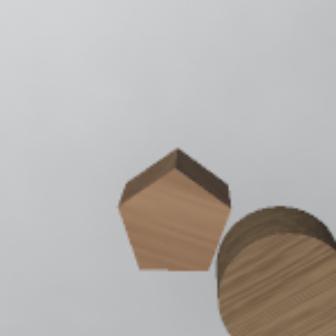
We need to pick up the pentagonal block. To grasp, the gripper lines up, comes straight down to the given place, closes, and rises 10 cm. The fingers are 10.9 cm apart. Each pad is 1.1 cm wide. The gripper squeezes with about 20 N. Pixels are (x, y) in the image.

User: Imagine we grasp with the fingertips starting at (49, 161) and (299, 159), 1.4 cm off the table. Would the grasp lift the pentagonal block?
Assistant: No
